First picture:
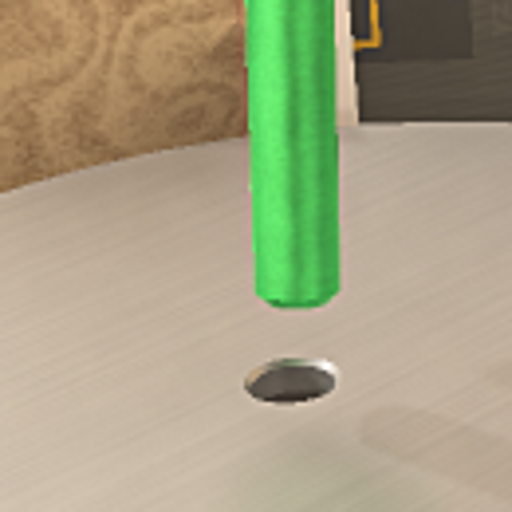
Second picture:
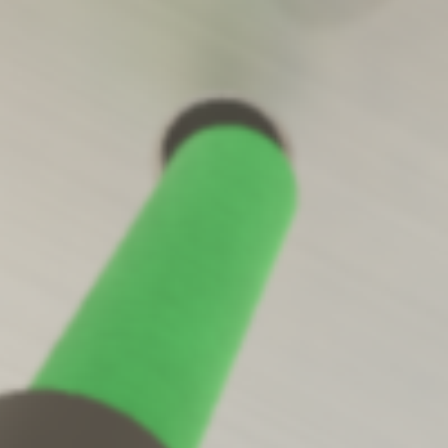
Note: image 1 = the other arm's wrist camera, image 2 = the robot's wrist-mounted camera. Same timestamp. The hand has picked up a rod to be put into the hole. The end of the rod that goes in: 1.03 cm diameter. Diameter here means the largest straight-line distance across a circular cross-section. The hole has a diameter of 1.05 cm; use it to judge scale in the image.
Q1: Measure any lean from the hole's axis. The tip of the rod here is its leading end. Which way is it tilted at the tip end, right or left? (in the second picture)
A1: right

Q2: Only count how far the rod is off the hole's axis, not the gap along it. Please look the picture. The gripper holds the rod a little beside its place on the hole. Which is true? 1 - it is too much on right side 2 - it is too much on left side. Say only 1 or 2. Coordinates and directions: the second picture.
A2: 1

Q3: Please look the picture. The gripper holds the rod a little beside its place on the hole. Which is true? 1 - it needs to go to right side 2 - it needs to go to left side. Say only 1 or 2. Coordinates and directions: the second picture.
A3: 2

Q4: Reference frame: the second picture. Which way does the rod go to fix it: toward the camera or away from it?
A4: Away from the camera, 2.2 mm.
